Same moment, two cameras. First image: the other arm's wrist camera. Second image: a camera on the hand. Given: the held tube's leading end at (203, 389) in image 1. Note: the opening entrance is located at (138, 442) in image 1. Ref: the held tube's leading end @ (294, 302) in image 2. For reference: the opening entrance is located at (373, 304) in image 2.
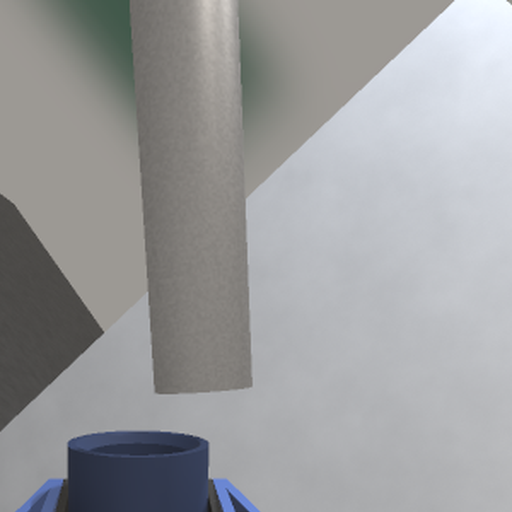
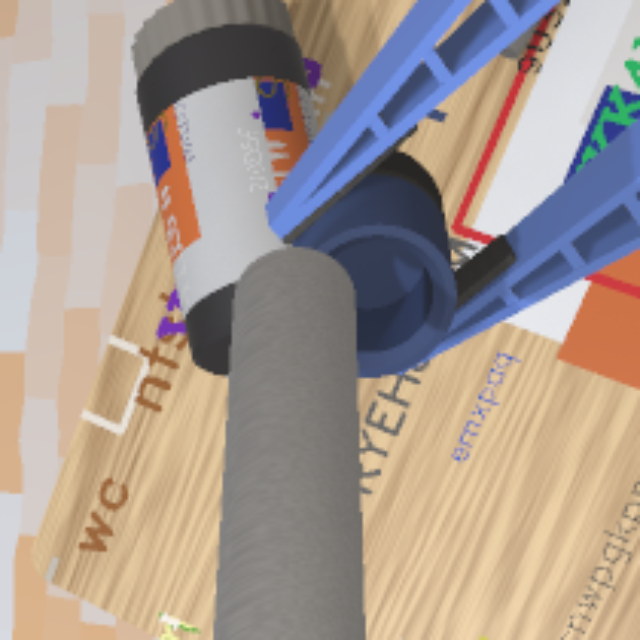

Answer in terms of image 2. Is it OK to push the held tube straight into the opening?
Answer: Not yet. Tilt the held tube's tail end 6° nearer to the camera, pivoting on its tip. Shift the held tube 12.1 mm to the right and 6.3 mm further from the camera. Then push it straight in.
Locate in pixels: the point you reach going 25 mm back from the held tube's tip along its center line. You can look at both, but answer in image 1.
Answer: (196, 250)
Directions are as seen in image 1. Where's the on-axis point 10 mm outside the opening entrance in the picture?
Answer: (138, 387)
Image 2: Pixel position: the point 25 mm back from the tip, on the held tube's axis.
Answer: (292, 410)
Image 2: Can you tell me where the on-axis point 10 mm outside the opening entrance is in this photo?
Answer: (375, 338)
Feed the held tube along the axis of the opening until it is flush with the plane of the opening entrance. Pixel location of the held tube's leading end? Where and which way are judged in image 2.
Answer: (294, 272)
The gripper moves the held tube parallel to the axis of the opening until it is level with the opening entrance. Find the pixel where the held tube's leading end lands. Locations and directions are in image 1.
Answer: (202, 436)
